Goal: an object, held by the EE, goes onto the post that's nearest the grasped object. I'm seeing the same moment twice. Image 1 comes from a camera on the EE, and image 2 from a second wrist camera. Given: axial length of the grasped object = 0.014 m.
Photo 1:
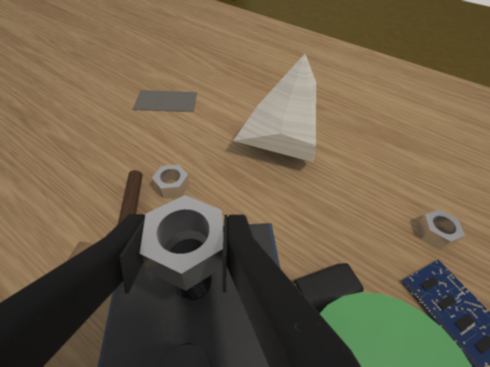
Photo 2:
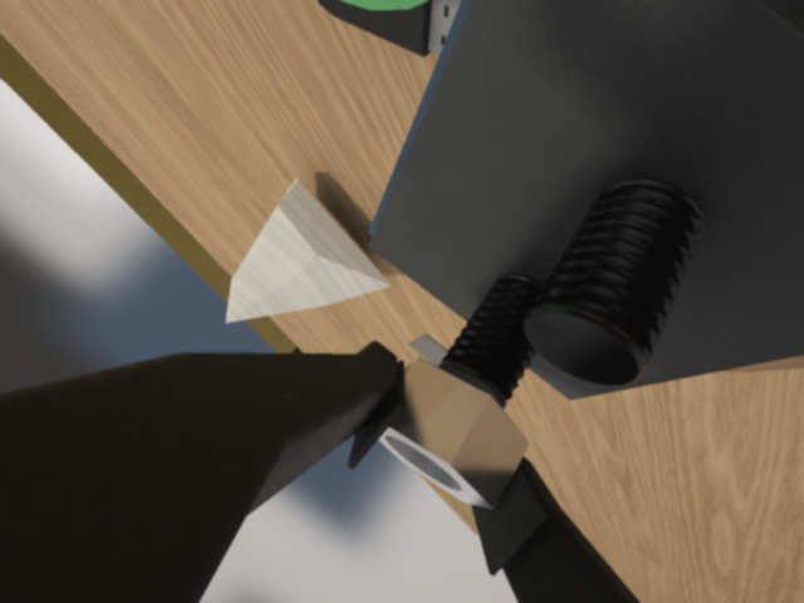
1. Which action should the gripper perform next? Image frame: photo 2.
It's lined up and straight, so push it straight on.
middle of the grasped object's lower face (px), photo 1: (187, 250)
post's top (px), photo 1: (188, 255)
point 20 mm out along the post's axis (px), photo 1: (182, 226)
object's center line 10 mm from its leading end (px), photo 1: (184, 236)
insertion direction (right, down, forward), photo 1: [-0.05, 0.66, 0.75]
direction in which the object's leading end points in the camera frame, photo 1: [-0.06, 0.66, 0.75]
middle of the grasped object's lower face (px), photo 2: (460, 403)
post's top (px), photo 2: (469, 389)
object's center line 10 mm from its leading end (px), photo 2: (433, 446)
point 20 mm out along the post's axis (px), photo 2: (414, 477)
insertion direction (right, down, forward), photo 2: [0.55, -0.74, 0.39]
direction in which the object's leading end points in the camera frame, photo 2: [0.56, -0.73, 0.39]
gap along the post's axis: 3.5 mm
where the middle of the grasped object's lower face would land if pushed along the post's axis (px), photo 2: (468, 389)
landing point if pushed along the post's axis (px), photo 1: (188, 254)
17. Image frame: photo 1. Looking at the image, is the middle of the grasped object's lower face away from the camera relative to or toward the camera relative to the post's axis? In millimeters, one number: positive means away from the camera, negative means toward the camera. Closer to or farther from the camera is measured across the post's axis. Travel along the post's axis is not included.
0.4
